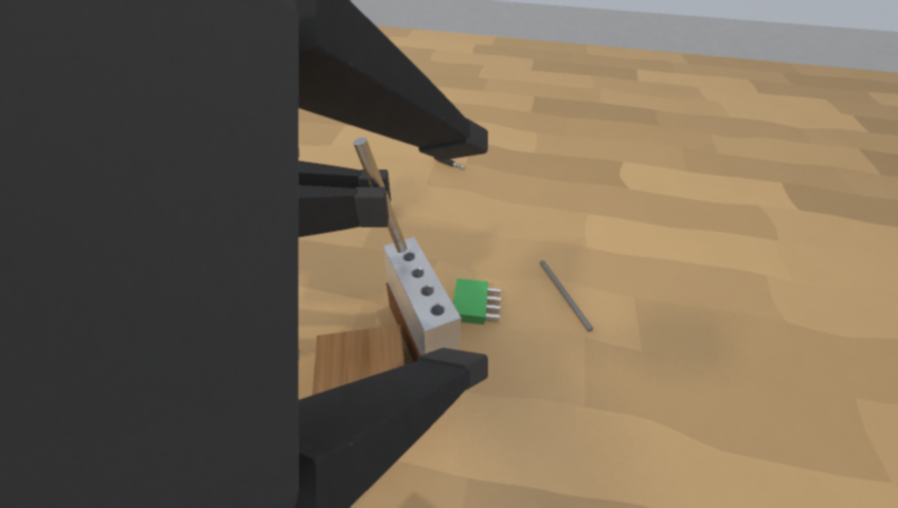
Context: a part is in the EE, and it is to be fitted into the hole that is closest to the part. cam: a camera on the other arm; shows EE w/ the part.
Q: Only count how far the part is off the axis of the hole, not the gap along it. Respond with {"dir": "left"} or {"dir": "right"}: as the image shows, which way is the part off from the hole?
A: {"dir": "left"}
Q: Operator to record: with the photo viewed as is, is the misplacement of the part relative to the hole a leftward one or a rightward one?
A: Leftward
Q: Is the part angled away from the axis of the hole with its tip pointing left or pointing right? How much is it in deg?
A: Right, 11.6°
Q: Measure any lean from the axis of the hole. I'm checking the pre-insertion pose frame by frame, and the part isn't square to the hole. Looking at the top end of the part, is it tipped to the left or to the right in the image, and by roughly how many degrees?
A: To the left, about 11.6°
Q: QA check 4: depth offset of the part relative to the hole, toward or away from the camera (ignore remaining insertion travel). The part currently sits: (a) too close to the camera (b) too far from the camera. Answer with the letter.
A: a
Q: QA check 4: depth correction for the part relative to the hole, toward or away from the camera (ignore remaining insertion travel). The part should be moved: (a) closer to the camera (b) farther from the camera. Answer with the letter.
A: b
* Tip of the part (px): (401, 249)
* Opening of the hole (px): (408, 256)
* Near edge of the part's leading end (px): (402, 252)
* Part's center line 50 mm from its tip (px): (374, 179)
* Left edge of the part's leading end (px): (396, 250)
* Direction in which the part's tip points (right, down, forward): [0.19, 0.68, 0.70]
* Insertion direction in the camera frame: [-0.02, 0.70, 0.71]
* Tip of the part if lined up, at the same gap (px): (408, 246)
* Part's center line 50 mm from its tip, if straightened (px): (394, 177)
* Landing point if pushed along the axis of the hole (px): (402, 259)
